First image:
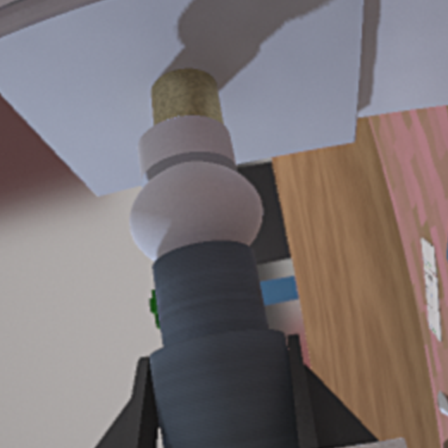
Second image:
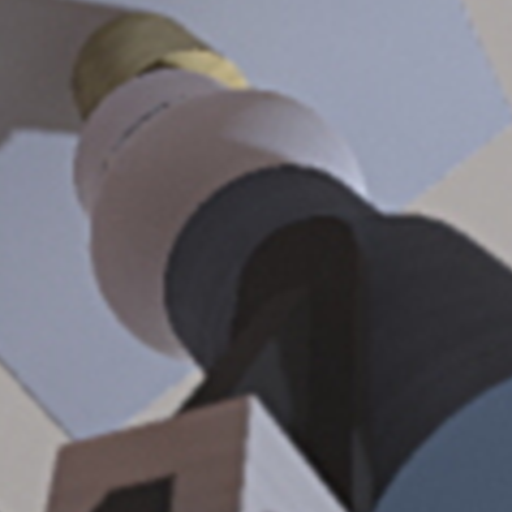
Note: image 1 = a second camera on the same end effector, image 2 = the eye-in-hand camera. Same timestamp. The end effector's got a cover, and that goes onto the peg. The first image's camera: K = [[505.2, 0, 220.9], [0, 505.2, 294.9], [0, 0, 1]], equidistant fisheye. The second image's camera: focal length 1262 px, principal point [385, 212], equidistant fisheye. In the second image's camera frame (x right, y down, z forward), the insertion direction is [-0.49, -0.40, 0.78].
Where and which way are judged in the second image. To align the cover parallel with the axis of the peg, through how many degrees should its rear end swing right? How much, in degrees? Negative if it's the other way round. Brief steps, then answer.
Leading end at [165, 161]
50 mm back along its center line: [355, 358]
If it were straight, that would be at [363, 368]
The difference has a component of 7.6 px left
At about 10.46 px/mm, that's 7.6 / 10.46 = 0.7 mm
Its rear end leans asin(0.7 / 50) = 1° that way, so its leading end points right
=> 1
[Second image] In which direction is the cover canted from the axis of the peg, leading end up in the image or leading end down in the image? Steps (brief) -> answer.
Leading end at [165, 161]
50 mm back along its center line: [355, 358]
If it were straight, that would be at [363, 368]
The difference has a component of 12.3 px up in the image
At about 9.37 px/mm, that's 12.3 / 9.37 = 1.3 mm
Its rear end leans asin(1.3 / 50) = 1° that way, so its leading end points down in the image
=> Down
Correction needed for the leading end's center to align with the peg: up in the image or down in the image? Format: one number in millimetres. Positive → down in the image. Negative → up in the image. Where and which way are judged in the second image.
-3.0
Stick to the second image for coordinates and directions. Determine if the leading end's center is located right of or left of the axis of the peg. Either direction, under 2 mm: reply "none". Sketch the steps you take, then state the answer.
Leading end at [165, 161], peg at [184, 122]
Gap along the axis ≈ 3.0 mm
Pushed straight on, it lands at [156, 152]
Its miss has a component of 30.6 px left
Scale that way ≈ 7.8 px/mm
Offset = 30.6 / 7.8 = 3.9 mm
=> Left
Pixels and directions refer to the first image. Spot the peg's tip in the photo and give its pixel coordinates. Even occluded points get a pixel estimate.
[190, 142]
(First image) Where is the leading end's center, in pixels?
[183, 143]
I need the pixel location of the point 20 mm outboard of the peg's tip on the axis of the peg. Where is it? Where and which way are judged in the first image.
[200, 210]
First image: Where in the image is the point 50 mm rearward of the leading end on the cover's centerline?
[216, 340]
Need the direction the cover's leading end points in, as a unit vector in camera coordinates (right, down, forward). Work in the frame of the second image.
[-0.48, -0.38, 0.79]
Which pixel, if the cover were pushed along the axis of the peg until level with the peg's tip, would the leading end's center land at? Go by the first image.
[182, 133]
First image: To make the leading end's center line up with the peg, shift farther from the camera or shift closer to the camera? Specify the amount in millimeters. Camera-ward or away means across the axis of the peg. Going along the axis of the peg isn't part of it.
Farther, 4.6 mm
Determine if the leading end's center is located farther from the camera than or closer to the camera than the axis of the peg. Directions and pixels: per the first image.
Closer
